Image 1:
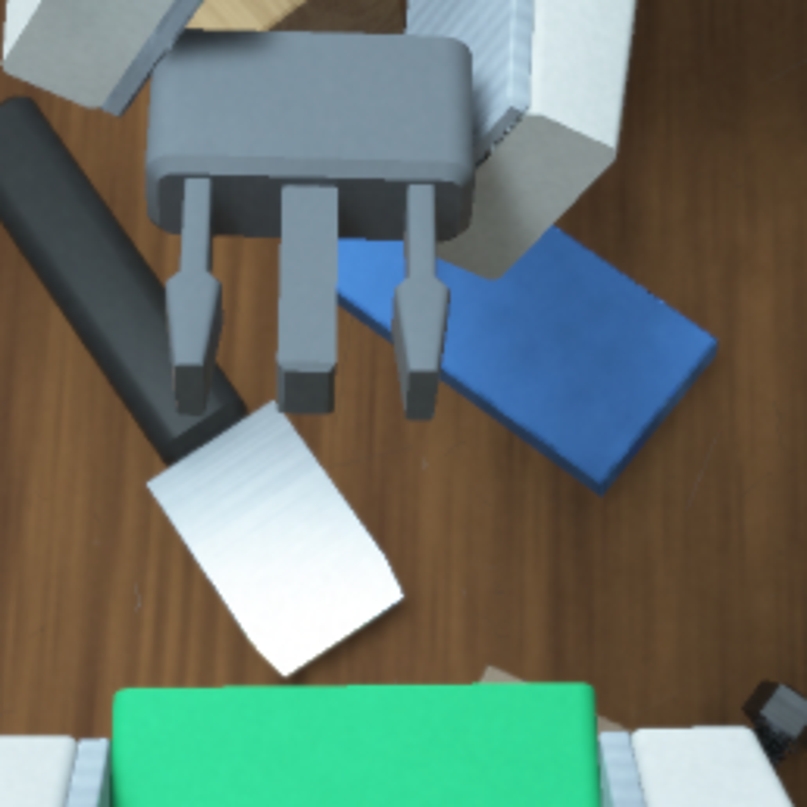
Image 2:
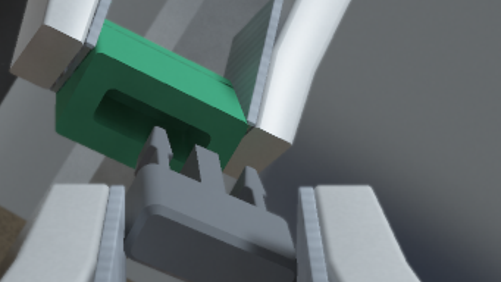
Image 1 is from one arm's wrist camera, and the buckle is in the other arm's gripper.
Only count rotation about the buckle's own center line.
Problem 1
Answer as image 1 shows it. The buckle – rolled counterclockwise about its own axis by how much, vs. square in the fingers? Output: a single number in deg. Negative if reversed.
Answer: 27
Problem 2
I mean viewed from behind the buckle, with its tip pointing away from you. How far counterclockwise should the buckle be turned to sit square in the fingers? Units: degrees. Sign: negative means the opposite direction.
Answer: 27
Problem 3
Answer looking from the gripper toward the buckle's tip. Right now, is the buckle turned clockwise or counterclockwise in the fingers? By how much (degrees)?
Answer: clockwise, 27°
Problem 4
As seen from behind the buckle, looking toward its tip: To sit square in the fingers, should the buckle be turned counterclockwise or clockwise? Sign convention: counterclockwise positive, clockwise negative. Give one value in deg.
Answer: 27
